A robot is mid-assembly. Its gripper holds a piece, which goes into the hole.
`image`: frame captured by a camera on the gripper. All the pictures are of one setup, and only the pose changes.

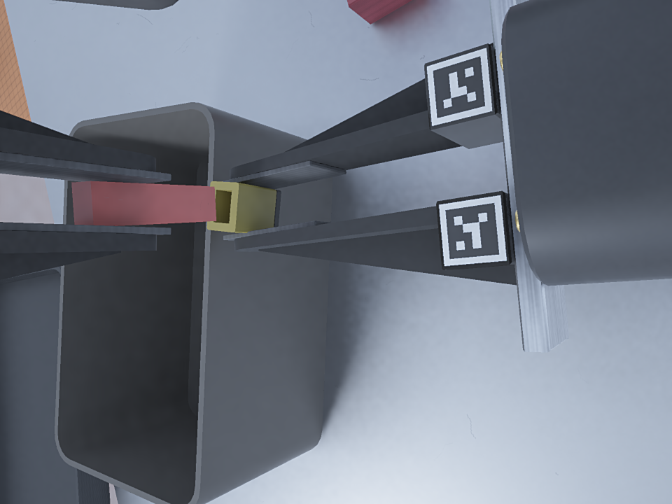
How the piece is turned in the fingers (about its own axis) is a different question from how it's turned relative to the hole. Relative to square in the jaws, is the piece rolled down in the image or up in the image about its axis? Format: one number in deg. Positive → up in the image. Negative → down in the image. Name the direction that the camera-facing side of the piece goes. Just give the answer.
0

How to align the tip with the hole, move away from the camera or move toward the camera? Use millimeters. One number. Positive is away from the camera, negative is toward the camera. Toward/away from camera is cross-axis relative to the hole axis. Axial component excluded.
2.5

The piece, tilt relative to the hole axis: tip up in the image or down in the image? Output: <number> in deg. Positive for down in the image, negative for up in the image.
-4

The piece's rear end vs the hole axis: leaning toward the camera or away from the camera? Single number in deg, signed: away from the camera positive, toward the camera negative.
-3
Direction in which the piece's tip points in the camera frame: [0.42, -0.08, 0.90]

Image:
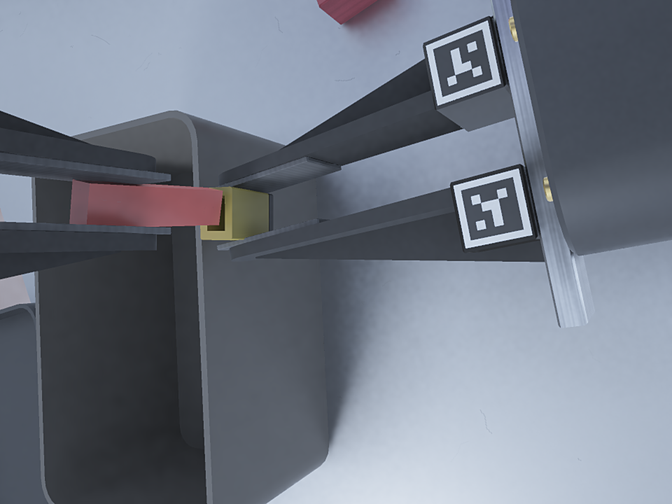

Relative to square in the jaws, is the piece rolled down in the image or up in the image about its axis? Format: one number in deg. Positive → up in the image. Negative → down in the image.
-12

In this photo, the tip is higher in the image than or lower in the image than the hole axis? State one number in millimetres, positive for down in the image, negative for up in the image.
-2.1

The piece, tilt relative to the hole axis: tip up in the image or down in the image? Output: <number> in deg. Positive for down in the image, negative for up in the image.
-4

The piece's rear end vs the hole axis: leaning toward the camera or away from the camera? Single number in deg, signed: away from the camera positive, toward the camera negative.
5
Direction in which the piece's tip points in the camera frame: [0.49, -0.06, 0.87]

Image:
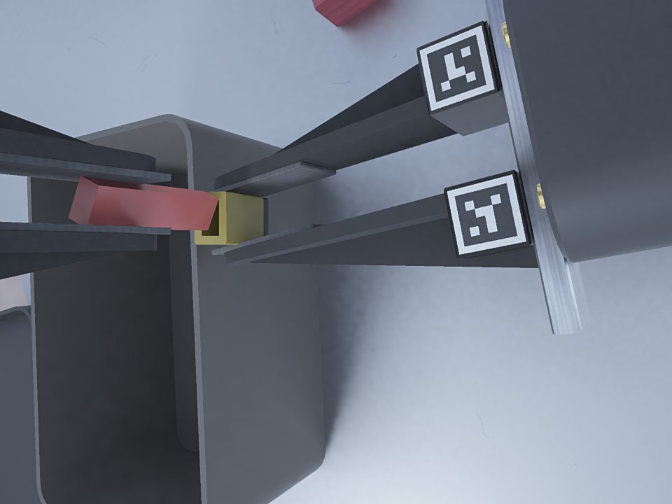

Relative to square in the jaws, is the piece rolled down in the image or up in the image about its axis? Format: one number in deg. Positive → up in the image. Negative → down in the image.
-24

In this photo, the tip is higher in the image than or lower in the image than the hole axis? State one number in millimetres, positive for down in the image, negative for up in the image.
-2.1

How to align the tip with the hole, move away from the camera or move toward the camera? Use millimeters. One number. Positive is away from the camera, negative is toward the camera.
-1.7

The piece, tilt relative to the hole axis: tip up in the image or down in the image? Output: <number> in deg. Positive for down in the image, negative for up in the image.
-1

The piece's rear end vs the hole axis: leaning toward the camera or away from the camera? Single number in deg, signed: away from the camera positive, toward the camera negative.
0
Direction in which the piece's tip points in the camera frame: [0.40, -0.03, 0.91]

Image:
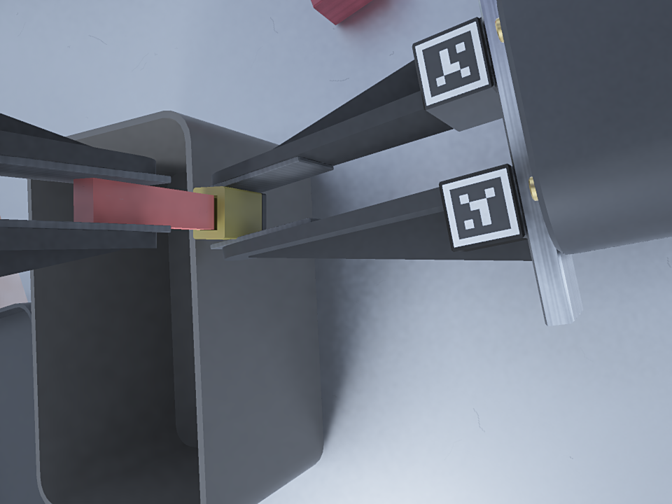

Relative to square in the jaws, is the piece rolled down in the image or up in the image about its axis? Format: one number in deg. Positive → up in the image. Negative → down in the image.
0

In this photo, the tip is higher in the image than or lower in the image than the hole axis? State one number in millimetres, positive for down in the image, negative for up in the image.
0.0

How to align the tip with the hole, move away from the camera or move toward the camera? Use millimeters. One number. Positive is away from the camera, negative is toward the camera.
0.0

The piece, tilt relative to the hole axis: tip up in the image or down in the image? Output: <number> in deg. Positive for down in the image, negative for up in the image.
0

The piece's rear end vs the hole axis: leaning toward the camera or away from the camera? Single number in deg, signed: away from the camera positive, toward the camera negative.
0
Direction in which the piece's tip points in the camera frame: [0.40, -0.01, 0.92]

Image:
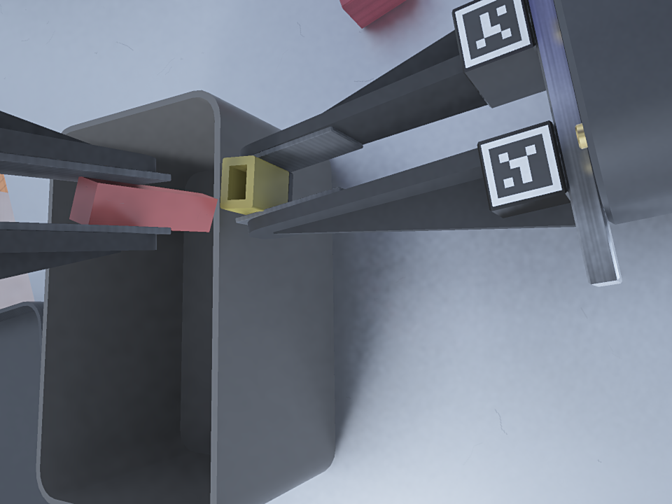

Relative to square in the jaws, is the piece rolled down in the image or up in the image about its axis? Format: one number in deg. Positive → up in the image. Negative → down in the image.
-18

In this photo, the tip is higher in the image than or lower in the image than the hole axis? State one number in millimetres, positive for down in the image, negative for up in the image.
11.2

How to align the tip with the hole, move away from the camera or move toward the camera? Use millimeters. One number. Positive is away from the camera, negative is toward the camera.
-5.8

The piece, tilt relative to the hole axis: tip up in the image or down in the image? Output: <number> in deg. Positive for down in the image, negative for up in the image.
-5

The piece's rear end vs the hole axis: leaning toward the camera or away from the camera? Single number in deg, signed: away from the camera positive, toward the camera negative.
-2
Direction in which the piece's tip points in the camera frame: [0.40, -0.01, 0.92]

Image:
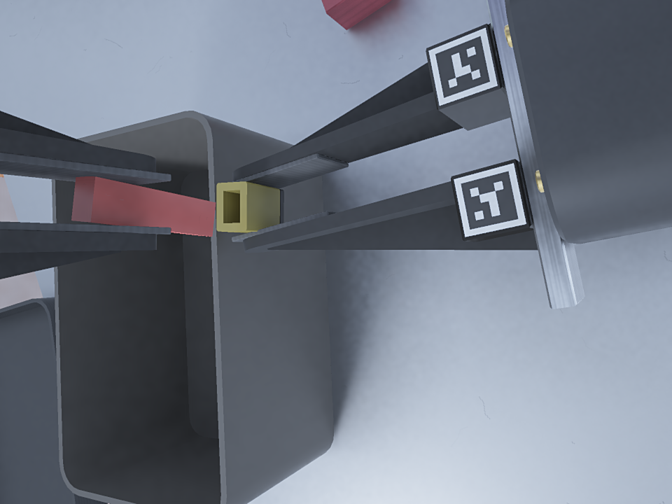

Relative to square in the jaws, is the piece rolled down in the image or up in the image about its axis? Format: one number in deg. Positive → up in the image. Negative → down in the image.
-5

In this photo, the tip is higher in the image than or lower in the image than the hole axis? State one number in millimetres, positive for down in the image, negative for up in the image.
4.6

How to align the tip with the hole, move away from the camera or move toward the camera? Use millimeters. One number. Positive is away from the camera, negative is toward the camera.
0.0

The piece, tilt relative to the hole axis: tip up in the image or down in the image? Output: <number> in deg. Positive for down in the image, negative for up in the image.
3

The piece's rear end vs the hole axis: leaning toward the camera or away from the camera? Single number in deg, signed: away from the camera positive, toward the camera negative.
1
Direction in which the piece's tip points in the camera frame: [0.41, 0.05, 0.91]

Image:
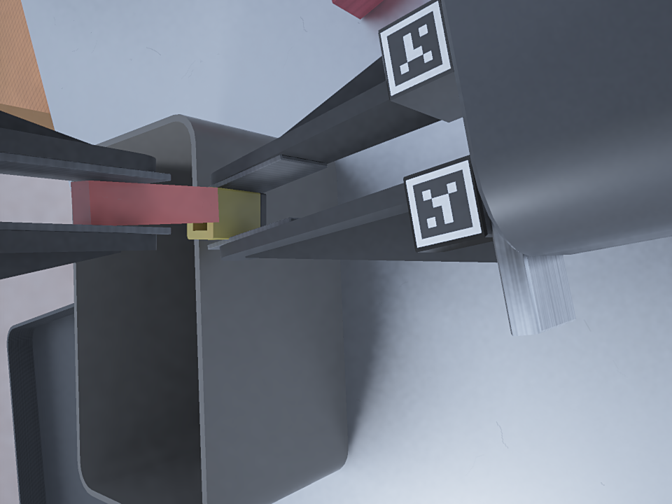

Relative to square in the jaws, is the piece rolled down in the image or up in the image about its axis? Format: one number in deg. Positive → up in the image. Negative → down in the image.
0

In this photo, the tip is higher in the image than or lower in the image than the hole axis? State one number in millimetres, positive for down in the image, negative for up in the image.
-2.6

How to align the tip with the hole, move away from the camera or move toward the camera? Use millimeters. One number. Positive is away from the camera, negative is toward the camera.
5.2

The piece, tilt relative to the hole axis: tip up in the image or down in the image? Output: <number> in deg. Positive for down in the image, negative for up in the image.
-3

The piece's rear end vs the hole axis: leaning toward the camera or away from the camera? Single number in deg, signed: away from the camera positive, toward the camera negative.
-7
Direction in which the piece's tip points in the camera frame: [0.46, -0.07, 0.89]

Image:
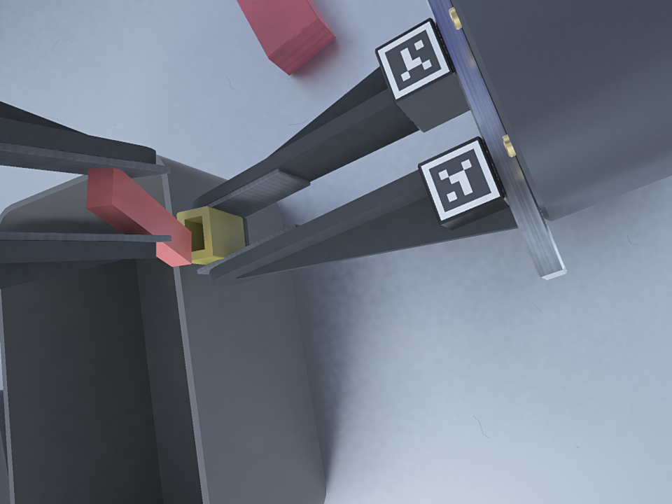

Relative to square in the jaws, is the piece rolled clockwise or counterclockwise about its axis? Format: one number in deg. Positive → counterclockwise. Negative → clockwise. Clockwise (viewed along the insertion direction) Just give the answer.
9

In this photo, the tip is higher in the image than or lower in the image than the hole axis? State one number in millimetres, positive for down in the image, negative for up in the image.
5.1

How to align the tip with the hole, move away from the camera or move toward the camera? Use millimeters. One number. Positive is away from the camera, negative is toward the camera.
-0.8

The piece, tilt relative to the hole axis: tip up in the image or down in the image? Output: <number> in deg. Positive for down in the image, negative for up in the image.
15

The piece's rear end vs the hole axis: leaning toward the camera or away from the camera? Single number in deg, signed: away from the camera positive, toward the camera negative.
-8
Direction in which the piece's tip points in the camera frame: [0.14, 0.32, 0.94]
